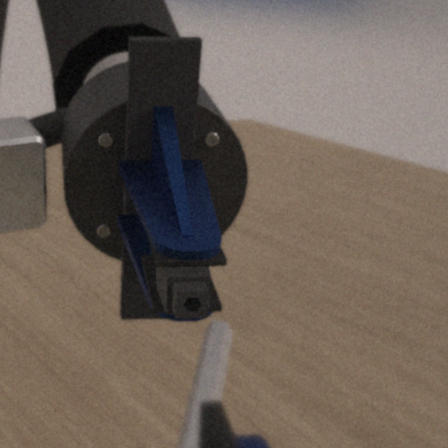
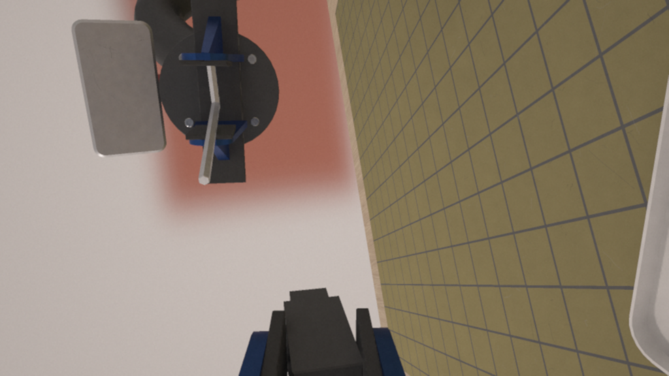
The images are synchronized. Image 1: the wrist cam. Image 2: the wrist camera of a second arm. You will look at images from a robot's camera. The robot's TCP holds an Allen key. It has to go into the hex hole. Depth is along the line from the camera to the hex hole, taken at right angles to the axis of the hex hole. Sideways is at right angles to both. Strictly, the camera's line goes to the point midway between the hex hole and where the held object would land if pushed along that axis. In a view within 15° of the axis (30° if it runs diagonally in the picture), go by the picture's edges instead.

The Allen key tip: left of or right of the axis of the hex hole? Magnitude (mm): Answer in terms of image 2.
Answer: Left, 28 mm
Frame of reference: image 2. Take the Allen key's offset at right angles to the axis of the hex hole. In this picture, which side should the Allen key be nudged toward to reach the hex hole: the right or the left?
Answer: It should be nudged toward the right.
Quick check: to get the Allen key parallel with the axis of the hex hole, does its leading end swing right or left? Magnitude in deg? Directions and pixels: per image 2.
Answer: Left, 2°
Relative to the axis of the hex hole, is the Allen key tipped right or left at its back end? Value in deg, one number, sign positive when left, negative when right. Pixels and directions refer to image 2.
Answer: 2
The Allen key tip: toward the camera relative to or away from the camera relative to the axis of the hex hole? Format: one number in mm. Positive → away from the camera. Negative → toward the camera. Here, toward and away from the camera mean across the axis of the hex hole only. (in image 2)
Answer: -6
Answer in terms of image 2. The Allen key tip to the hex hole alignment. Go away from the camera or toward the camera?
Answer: Away
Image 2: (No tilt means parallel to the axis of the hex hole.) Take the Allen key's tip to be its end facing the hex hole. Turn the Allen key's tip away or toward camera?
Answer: toward
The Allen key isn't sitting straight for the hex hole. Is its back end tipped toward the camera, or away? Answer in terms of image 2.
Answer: Toward
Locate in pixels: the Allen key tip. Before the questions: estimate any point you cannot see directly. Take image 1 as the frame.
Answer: [219, 330]
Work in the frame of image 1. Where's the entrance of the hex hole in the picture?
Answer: [192, 304]
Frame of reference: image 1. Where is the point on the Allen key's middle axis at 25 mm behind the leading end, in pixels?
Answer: [199, 425]
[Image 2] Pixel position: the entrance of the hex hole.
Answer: [308, 306]
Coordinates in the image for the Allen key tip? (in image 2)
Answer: [204, 180]
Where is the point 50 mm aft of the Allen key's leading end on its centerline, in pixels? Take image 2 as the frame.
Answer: [213, 118]
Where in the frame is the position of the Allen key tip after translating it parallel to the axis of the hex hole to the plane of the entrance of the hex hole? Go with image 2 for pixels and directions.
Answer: [162, 275]
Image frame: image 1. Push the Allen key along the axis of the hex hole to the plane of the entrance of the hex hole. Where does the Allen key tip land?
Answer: [156, 200]
